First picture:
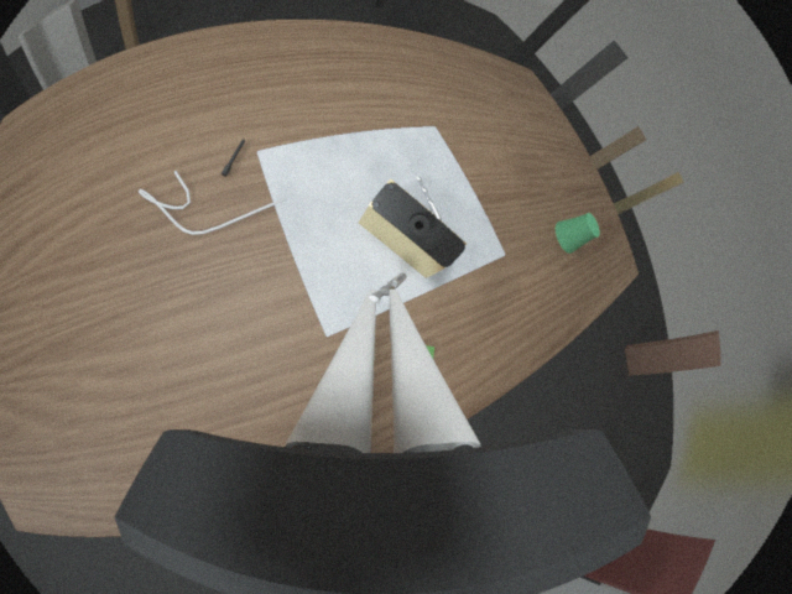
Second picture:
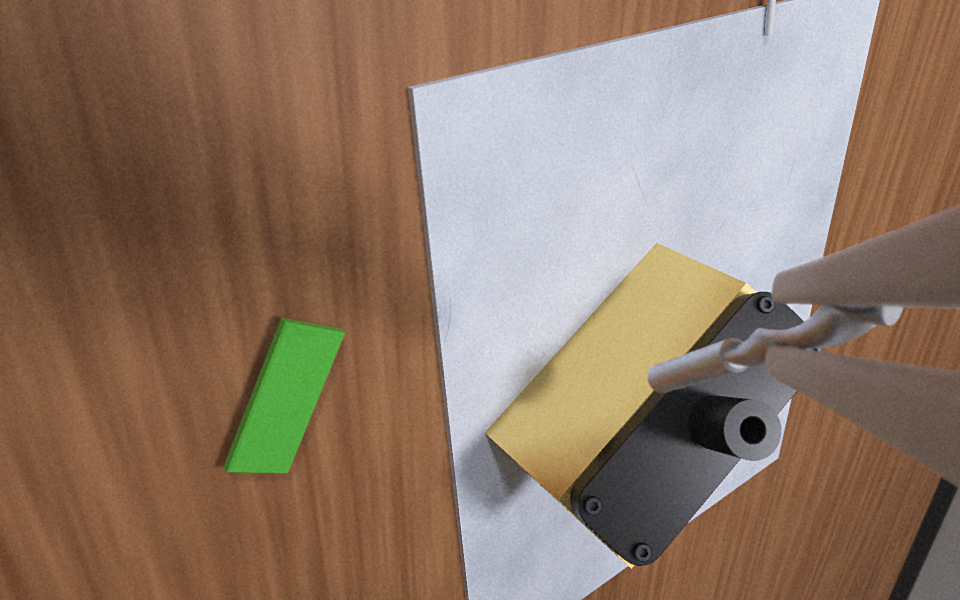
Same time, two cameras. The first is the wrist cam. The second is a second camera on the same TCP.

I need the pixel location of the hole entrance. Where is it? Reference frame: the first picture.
(419, 225)
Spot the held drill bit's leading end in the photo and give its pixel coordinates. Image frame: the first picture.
(402, 276)
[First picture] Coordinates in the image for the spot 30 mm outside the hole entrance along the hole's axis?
(420, 230)
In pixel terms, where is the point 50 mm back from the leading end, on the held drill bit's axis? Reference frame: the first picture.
(385, 291)
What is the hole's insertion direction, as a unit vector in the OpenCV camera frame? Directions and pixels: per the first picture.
[0.10, -0.35, 0.93]
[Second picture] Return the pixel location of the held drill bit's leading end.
(659, 378)
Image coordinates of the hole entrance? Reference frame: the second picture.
(753, 430)
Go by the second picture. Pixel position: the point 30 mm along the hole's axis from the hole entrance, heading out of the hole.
(816, 442)
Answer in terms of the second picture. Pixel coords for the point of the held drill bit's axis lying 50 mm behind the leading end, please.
(798, 335)
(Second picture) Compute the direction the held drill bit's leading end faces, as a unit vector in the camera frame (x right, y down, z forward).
[-0.25, 0.25, 0.94]
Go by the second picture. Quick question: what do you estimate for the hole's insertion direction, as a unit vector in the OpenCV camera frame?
[-0.12, 0.08, 0.99]
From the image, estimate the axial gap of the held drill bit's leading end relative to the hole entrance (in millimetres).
24.0 mm
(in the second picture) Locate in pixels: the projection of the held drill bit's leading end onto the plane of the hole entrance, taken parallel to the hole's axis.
(626, 376)
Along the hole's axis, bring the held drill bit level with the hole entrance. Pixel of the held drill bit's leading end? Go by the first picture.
(403, 268)
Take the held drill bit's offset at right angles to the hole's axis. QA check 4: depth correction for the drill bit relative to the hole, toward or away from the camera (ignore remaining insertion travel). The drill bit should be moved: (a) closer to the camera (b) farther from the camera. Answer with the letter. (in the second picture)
b
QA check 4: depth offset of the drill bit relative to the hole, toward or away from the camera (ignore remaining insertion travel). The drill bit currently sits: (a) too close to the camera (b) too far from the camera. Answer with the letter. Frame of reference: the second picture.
a
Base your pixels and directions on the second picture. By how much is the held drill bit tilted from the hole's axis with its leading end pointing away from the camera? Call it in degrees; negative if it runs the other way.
-6.1
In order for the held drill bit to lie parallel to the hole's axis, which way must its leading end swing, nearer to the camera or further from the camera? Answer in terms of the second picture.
further
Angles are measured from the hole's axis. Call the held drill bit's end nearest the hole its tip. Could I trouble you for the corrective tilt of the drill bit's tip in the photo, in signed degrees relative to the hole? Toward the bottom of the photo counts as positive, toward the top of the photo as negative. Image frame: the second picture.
-11.2°
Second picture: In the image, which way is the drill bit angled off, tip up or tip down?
Tip down
